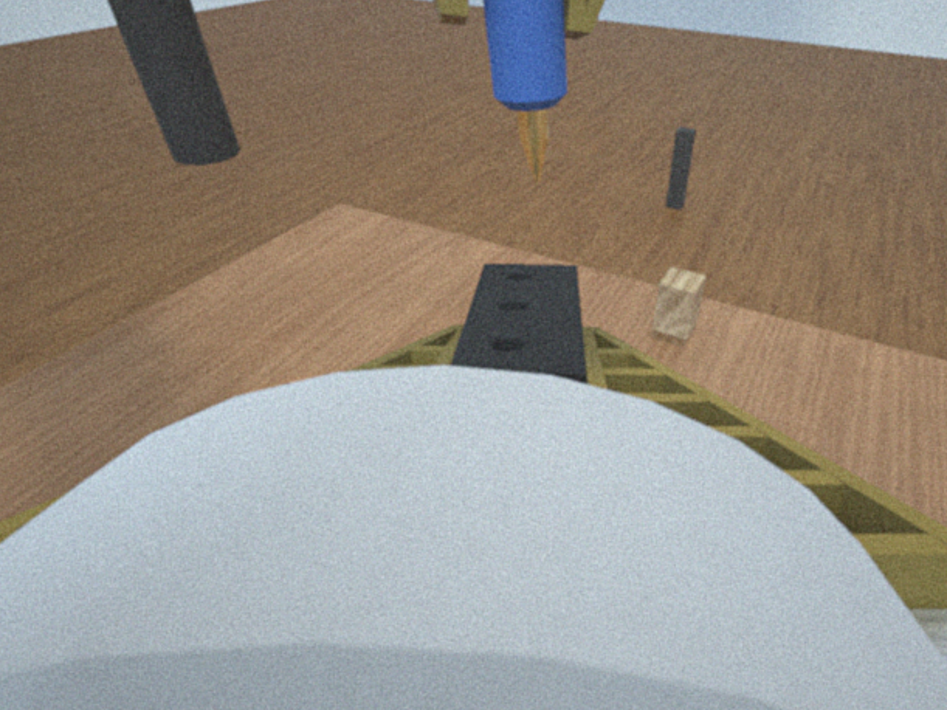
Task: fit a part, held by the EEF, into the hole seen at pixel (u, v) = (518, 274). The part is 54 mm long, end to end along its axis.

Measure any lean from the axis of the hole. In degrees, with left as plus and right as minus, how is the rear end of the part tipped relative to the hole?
+5°
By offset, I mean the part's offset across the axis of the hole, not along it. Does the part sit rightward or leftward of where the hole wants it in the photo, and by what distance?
Rightward, 4.4 mm
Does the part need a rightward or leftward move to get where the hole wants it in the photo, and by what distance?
Leftward, 4.4 mm
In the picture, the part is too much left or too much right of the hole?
Too much right
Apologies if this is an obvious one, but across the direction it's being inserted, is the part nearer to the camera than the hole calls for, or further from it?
nearer
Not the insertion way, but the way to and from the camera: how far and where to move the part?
13.3 mm farther from the camera
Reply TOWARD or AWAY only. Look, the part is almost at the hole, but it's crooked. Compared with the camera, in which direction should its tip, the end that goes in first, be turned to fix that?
TOWARD
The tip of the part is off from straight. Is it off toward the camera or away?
away
